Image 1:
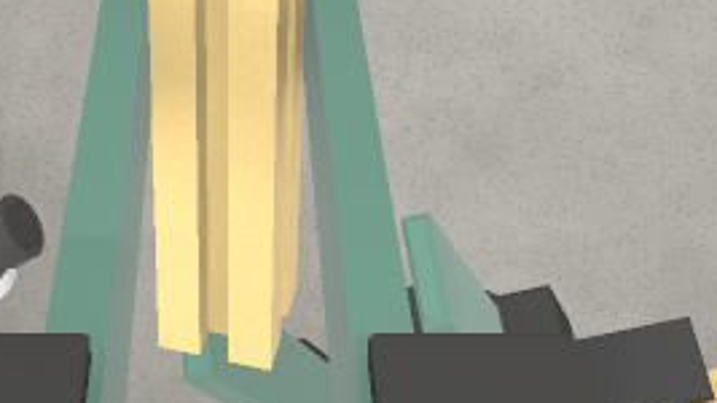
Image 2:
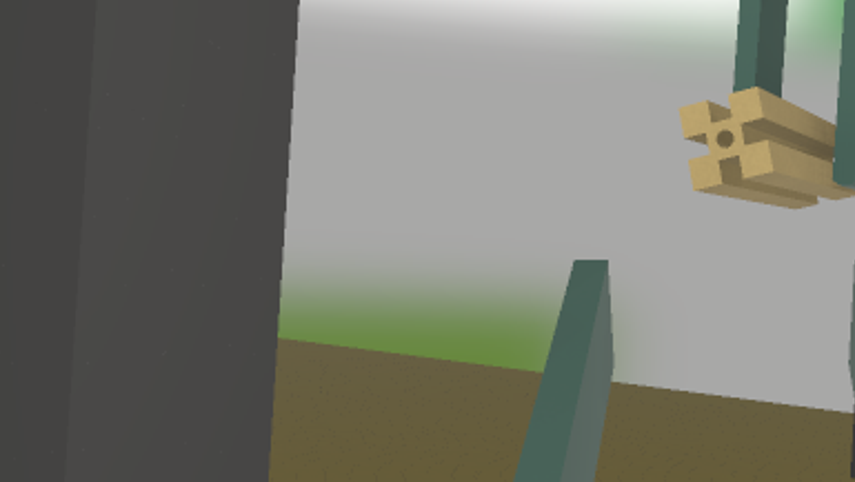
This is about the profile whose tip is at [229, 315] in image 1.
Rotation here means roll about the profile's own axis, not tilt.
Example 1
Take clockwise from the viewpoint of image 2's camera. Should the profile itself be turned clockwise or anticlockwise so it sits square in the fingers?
Clockwise
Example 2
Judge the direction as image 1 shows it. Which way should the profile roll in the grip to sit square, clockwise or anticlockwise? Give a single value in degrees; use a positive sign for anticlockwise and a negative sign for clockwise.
16
